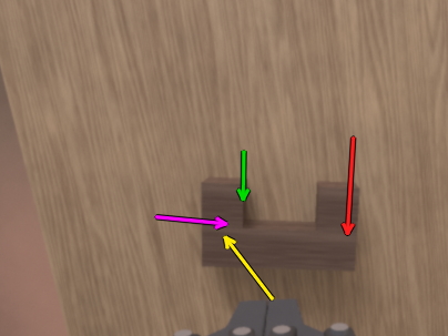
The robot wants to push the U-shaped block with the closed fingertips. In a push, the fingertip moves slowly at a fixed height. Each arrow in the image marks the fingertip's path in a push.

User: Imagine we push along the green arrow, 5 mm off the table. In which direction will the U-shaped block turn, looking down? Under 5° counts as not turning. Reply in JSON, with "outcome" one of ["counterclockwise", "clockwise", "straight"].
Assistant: {"outcome": "counterclockwise"}

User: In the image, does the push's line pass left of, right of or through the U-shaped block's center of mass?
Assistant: Left of it

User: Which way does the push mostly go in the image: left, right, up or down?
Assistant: down
